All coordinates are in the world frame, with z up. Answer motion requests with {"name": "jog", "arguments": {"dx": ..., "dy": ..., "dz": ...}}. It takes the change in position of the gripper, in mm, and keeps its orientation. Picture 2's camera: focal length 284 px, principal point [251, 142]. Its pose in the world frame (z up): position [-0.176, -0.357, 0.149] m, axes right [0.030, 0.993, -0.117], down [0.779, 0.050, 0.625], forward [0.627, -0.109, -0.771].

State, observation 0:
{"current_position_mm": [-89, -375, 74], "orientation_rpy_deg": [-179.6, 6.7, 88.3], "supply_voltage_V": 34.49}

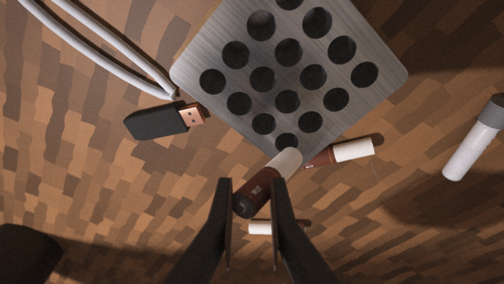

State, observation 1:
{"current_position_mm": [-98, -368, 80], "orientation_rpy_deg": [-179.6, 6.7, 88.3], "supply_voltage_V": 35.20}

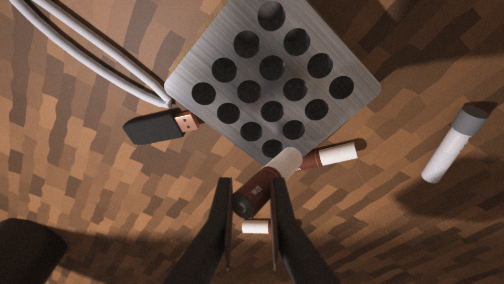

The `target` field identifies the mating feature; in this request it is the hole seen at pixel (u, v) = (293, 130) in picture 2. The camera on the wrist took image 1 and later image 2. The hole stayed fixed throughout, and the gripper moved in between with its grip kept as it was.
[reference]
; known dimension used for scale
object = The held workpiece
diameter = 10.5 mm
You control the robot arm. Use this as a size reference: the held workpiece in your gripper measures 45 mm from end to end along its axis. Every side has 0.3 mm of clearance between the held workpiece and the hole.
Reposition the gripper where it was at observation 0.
{"name": "jog", "arguments": {"dx": 9, "dy": -7, "dz": -6}}

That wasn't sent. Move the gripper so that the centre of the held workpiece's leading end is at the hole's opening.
{"name": "jog", "arguments": {"dx": -5, "dy": 0, "dz": -15}}

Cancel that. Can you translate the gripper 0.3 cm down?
{"name": "jog", "arguments": {"dx": 0, "dy": 0, "dz": -3}}
